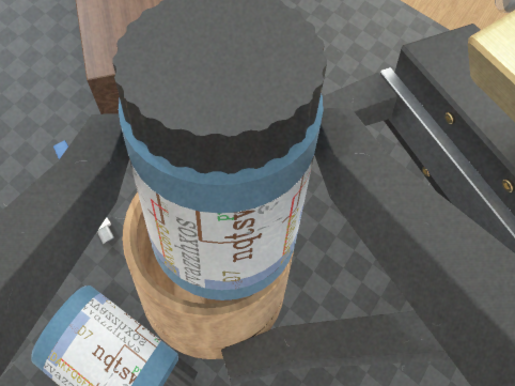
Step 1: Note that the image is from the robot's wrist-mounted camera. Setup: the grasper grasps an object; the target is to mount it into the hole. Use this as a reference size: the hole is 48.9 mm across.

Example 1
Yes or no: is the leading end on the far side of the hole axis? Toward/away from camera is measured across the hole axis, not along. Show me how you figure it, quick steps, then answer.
Leading end at [223, 228], hole at [208, 225]
Gap along the axis ≈ 6.5 mm
Pushed straight in, it lands at [223, 237]
Its miss has a component of 12.4 px towards the camera
Scale that way ≈ 2.83 px/mm
Offset = 12.4 / 2.83 = 4.4 mm
So: no

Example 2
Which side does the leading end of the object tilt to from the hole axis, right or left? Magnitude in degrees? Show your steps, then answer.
Leading end at [223, 228]
50 mm back along its center line: [220, 132]
If it were straight, that would be at [220, 132]
The difference has a component of 0.0 px left
At about 4.07 px/mm, that's 0.0 / 4.07 = 0.0 mm
Its rear end leans asin(0.0 / 50) = 0° that way
So: 0 deg

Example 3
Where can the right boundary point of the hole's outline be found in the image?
[281, 222]

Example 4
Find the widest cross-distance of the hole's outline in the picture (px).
146

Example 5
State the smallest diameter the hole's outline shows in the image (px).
136

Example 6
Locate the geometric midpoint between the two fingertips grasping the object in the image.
[220, 131]

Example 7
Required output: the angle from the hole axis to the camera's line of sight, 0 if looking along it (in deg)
27

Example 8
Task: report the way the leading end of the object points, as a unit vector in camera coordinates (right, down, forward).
[0.03, 0.69, 0.72]
